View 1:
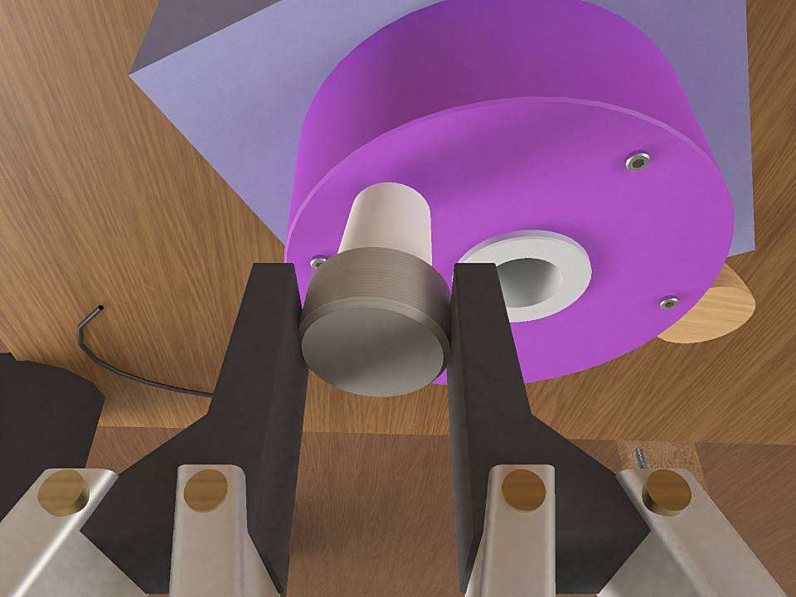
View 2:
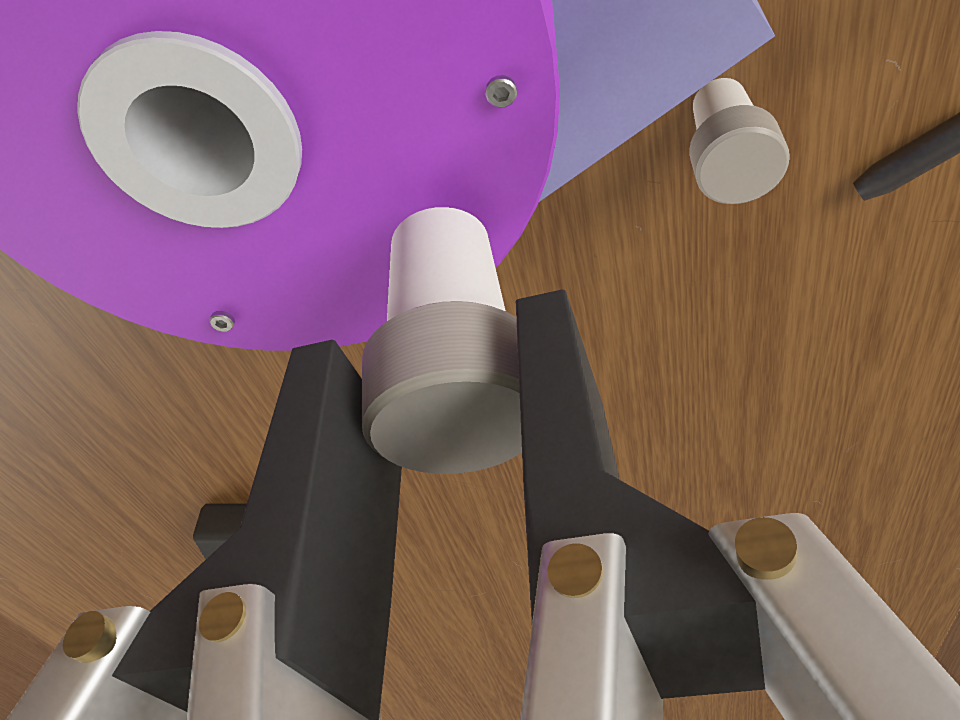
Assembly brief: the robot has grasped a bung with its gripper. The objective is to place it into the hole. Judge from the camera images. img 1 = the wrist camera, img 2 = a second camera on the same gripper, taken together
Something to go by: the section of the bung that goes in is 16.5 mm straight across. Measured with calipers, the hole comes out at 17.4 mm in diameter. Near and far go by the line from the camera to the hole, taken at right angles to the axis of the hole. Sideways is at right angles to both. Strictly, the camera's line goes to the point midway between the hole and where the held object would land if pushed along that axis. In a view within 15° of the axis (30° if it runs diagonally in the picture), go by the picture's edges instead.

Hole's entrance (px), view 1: (521, 284)
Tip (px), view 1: (391, 214)
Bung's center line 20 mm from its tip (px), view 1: (380, 293)
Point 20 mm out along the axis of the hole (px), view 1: (534, 363)
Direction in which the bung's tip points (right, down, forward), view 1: [0.08, -0.72, 0.69]
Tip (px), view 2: (440, 244)
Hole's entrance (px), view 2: (190, 144)
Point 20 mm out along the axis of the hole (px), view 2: (144, 236)
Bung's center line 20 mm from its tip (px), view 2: (449, 349)
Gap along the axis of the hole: 2.7 mm
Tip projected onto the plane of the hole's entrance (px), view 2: (441, 232)
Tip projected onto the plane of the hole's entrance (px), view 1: (391, 204)
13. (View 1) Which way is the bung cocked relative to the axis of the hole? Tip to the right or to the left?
Right
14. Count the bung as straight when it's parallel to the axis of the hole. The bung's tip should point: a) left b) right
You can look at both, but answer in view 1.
a
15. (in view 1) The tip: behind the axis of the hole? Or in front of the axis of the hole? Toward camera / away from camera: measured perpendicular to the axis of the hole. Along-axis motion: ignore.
In front
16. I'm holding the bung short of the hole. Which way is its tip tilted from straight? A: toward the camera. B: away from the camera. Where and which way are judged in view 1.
B
